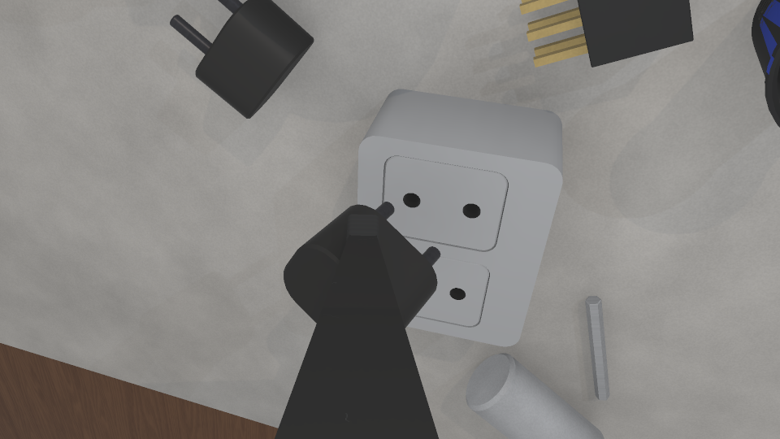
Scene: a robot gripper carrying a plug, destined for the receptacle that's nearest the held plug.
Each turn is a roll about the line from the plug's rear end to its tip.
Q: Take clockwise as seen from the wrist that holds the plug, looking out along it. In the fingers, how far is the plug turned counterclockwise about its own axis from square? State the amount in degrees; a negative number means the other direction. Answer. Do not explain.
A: -29
